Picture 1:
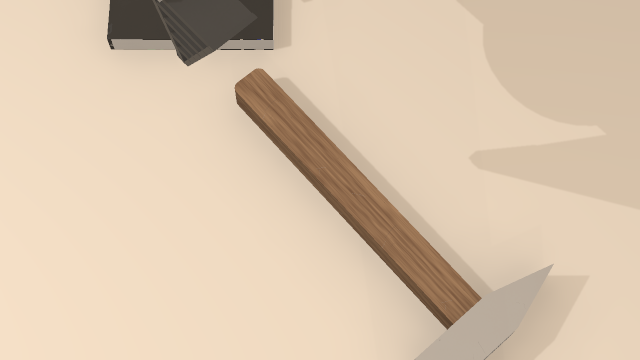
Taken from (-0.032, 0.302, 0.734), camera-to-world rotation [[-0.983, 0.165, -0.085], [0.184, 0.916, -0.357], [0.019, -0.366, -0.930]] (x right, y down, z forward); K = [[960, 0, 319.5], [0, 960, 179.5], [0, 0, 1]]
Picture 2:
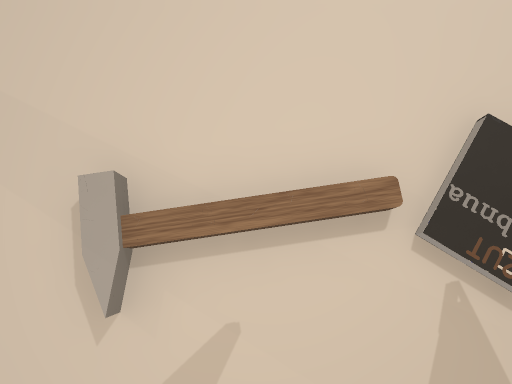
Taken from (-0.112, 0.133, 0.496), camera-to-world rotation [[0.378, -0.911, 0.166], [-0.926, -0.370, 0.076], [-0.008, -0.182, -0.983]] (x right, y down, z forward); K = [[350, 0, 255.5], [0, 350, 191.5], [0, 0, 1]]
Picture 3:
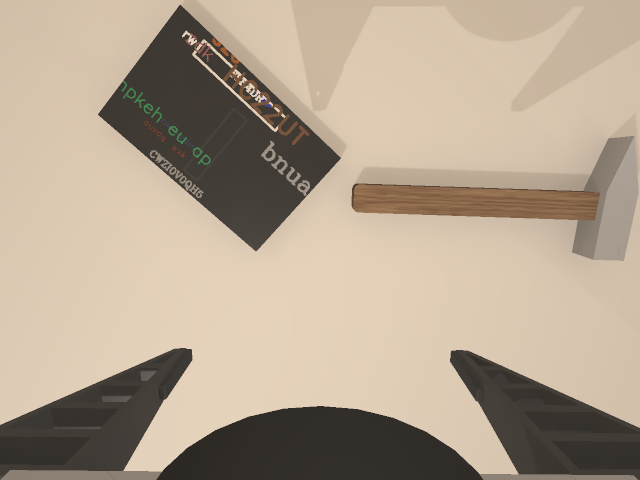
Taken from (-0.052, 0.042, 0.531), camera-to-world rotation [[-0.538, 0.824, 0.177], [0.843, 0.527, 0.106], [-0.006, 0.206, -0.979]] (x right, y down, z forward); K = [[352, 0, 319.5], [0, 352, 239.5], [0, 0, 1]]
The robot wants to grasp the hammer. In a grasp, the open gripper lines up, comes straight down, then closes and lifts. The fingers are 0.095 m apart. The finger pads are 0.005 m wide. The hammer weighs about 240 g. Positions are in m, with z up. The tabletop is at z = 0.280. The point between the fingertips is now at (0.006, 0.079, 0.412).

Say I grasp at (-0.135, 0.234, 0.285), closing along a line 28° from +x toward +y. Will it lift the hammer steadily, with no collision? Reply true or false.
false
